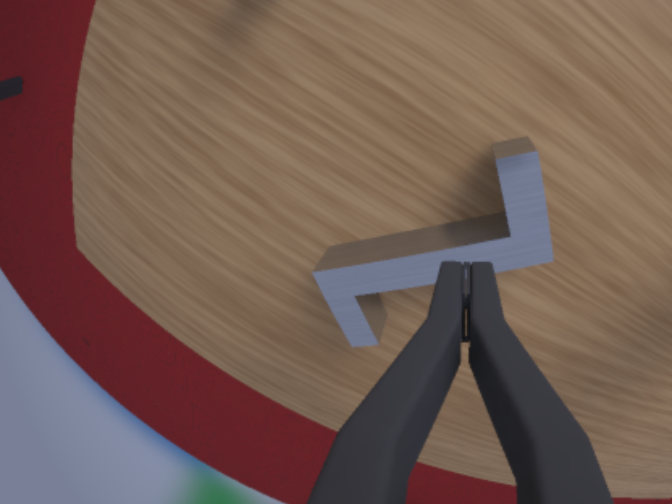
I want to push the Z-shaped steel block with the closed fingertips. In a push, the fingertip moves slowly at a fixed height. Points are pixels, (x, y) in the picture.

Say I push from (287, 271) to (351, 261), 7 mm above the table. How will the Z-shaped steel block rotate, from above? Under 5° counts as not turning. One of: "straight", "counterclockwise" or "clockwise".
straight
